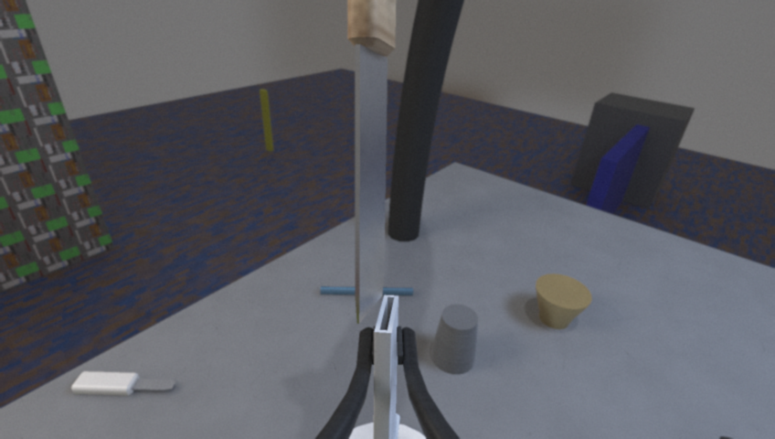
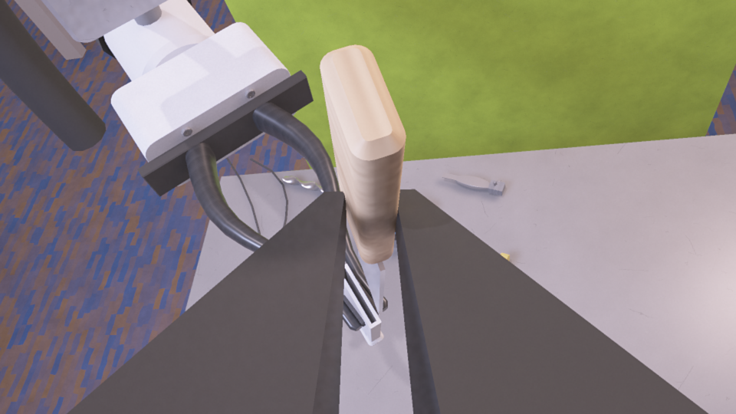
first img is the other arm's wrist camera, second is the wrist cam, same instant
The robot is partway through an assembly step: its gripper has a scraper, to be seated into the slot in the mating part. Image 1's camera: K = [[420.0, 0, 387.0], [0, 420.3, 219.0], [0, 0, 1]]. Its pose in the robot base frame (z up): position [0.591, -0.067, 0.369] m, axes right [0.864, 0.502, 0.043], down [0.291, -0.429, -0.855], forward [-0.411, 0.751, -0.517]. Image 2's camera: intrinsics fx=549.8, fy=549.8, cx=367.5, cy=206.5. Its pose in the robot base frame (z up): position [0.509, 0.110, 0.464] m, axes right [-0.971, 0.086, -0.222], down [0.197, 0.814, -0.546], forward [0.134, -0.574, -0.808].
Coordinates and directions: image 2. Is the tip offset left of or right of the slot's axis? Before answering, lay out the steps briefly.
Tip at [370, 288], slot at [358, 295]
Gap along the axis ≈ 0.8 mm
Pushed straight in, it lands at [370, 288]
Its miss has a component of 12.2 px right
Scale that way ≈ 2.64 px/mm
Offset = 12.2 / 2.64 = 4.6 mm
Final answer: Right

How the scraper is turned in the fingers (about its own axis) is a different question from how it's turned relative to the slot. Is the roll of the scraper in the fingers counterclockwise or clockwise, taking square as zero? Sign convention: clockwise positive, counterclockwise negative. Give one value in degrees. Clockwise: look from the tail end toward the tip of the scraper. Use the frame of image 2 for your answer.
-18

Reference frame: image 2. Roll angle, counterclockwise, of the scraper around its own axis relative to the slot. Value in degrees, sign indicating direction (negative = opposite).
-12

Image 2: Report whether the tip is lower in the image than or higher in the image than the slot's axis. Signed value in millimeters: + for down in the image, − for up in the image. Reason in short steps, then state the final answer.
Tip at [370, 288], slot at [358, 295]
Gap along the axis ≈ 0.8 mm
Pushed straight in, it lands at [370, 288]
Its miss has a component of 6.7 px up in the image
Scale that way ≈ 2.62 px/mm
Offset = 6.7 / 2.62 = 2.6 mm
Final answer: -2.6
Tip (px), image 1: [370, 308]
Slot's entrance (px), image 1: [387, 312]
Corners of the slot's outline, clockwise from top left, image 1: [387, 296], [394, 297], [387, 330], [379, 329]
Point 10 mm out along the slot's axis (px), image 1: [388, 281]
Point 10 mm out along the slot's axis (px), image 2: [357, 290]
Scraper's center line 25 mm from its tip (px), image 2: [369, 273]
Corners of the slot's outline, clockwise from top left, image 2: [340, 270], [345, 268], [376, 320], [371, 324]
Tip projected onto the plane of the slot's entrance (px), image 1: [370, 310]
